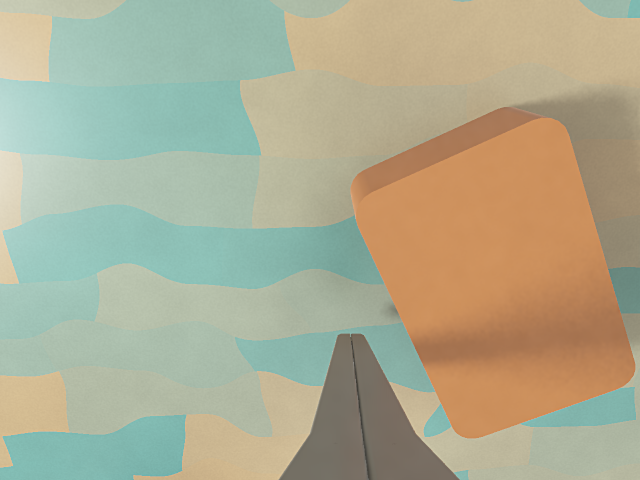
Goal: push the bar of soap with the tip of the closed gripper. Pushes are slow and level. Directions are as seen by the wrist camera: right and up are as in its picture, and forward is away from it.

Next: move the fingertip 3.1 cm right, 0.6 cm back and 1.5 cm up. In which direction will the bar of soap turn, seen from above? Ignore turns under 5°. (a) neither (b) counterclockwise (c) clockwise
a
